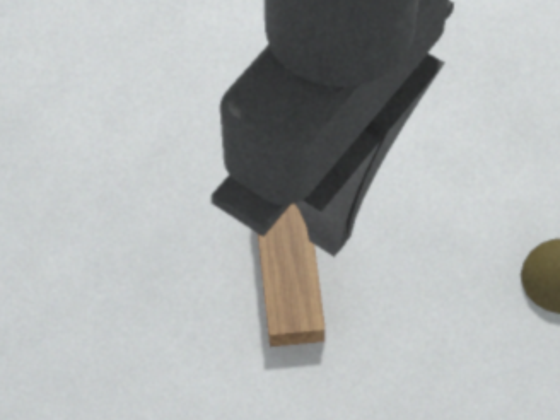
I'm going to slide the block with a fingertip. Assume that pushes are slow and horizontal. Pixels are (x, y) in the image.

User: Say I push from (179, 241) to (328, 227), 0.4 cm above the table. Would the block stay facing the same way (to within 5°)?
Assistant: No
